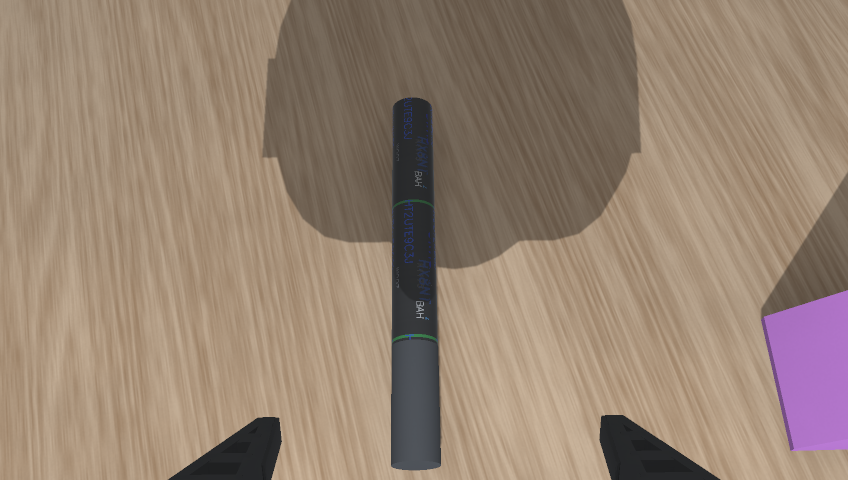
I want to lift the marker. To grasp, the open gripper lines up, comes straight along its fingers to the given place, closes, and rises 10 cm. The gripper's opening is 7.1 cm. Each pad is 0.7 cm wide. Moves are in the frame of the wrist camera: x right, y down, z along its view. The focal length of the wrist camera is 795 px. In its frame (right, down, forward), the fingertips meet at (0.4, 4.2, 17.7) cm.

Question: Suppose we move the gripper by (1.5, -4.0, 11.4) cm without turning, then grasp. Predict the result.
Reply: It's held firmly, and lifts cleanly.
